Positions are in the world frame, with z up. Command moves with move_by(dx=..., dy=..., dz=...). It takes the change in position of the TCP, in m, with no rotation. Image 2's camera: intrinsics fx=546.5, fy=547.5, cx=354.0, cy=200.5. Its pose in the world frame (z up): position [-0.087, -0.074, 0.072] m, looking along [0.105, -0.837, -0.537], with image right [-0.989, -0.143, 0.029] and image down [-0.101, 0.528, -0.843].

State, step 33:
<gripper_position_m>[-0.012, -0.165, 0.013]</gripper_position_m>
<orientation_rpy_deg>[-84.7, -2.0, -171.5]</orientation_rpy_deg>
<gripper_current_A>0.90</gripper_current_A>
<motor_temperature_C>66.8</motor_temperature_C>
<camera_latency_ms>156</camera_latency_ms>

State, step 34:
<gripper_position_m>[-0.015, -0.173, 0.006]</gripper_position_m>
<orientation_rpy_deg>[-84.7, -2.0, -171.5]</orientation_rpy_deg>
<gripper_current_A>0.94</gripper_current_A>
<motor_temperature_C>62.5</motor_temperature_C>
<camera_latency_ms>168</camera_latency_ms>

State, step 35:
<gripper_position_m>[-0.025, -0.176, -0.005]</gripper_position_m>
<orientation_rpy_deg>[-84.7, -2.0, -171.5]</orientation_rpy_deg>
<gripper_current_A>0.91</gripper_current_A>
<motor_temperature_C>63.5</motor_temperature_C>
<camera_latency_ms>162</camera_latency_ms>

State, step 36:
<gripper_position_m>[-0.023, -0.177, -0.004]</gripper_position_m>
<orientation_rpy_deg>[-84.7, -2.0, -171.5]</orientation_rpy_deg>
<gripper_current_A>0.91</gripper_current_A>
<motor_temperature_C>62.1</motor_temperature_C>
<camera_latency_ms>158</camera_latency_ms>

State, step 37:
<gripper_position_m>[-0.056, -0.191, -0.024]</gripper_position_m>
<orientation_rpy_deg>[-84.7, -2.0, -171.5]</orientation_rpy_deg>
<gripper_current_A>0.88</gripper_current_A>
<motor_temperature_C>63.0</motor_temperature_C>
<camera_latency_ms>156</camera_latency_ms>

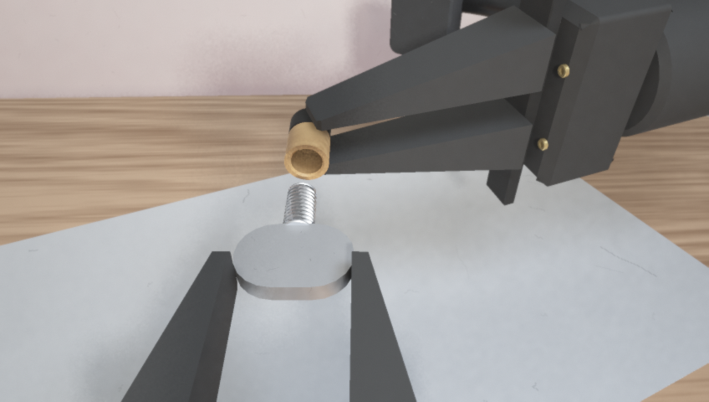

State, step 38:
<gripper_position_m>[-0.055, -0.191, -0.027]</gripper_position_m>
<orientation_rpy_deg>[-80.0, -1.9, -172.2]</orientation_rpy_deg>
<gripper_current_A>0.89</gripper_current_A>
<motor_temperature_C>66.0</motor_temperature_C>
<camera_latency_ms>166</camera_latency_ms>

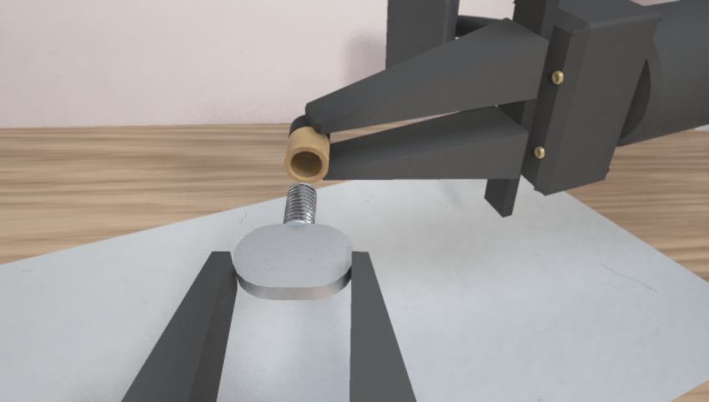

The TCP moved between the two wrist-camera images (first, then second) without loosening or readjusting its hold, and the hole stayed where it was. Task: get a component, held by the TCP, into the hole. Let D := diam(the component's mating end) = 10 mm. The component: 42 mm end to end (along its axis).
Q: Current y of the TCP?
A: -0.191 m
